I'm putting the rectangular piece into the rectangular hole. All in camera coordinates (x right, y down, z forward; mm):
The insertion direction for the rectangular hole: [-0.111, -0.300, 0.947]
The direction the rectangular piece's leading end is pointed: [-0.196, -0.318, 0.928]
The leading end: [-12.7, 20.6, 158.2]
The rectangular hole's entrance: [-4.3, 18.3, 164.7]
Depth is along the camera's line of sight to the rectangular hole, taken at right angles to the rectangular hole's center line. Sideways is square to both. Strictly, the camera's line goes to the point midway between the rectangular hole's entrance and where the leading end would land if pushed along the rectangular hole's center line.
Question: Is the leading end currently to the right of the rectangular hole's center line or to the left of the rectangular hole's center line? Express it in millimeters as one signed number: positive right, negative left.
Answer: -9.1

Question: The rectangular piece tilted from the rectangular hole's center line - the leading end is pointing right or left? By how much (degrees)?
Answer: Left, 5°

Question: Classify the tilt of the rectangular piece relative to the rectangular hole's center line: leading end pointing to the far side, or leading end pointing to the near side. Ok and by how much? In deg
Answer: Near side, 2°
